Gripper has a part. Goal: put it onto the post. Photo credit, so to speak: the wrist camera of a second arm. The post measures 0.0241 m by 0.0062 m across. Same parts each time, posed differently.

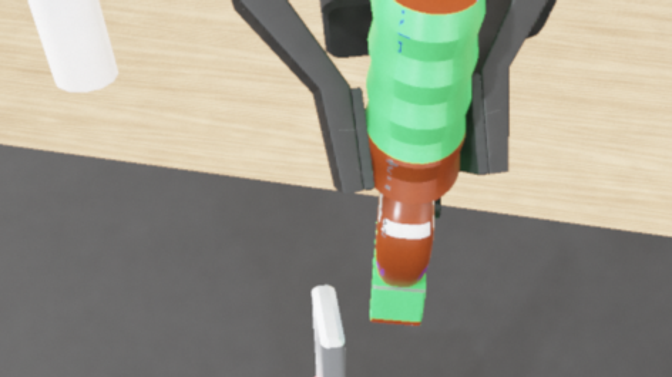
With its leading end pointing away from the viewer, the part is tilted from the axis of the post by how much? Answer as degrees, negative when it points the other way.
0
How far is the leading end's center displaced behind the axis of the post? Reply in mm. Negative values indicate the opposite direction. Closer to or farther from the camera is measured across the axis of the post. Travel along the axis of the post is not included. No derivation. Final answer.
+1.8
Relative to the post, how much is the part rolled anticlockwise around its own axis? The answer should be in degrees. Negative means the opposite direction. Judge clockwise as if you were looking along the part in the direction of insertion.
-12
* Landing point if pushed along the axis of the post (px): [396, 307]
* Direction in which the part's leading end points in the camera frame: [-0.09, 0.67, 0.74]

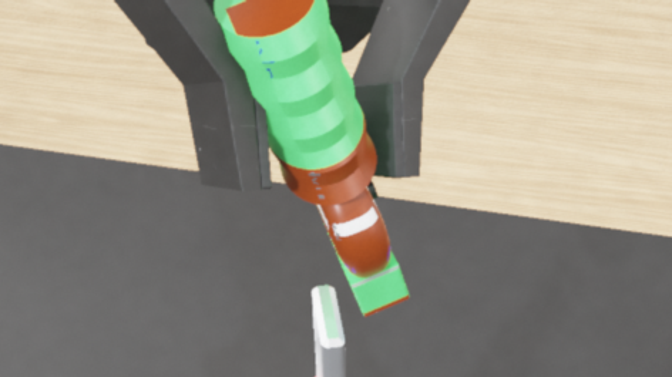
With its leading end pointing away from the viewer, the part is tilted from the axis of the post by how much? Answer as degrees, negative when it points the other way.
+3
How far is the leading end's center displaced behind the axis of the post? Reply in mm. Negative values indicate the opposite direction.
+9.9
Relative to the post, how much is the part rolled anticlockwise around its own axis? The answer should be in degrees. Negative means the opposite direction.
+7
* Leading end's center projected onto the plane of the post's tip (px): [370, 286]
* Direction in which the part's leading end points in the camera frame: [0.24, 0.59, 0.77]

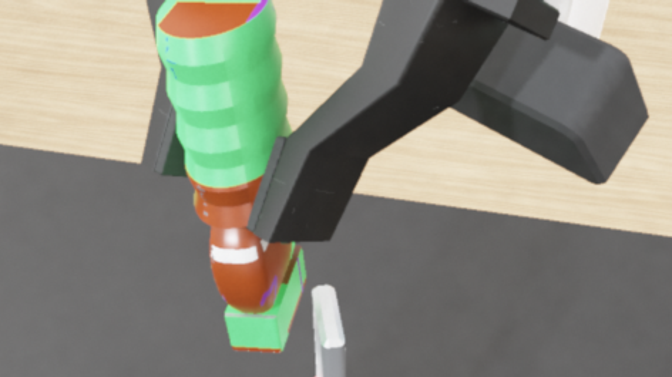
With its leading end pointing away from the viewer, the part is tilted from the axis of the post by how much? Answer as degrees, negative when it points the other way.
-4
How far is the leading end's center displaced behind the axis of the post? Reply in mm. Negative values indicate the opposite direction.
-1.1
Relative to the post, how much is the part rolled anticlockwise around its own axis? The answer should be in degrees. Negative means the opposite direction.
-18
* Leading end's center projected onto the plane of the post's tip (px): [271, 317]
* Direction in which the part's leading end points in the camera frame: [0.03, 0.71, 0.70]

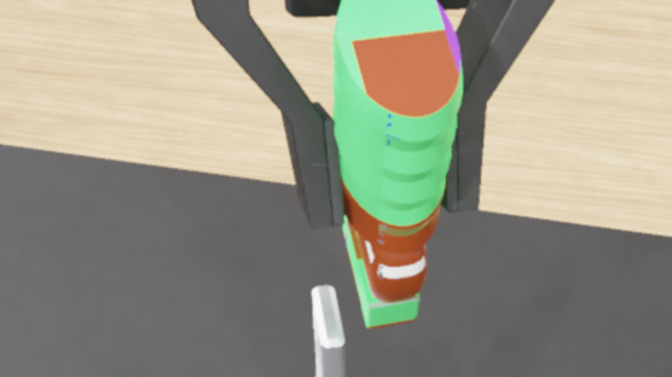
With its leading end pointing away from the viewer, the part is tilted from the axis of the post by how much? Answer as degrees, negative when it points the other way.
+19
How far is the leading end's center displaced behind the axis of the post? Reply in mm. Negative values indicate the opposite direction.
+1.9
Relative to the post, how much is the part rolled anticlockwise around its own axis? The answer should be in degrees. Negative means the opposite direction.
+4
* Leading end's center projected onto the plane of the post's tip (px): [378, 306]
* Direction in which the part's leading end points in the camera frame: [-0.08, 0.38, 0.92]

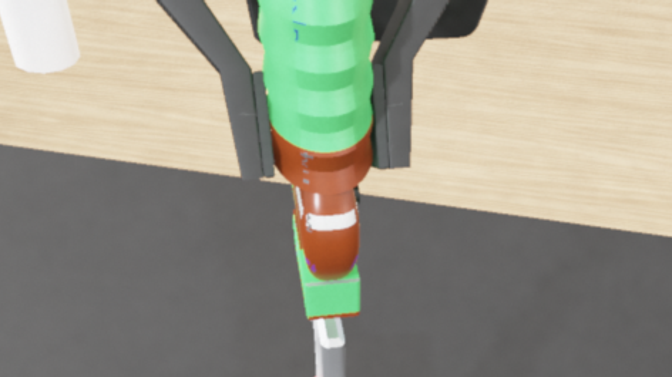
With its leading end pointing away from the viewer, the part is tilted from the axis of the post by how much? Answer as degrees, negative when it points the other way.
0
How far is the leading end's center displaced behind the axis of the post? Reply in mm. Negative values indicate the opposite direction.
0.0
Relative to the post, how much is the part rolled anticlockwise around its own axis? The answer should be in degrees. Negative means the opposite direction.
0
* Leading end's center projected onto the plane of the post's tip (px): [327, 311]
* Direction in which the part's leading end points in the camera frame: [-0.04, 0.67, 0.75]
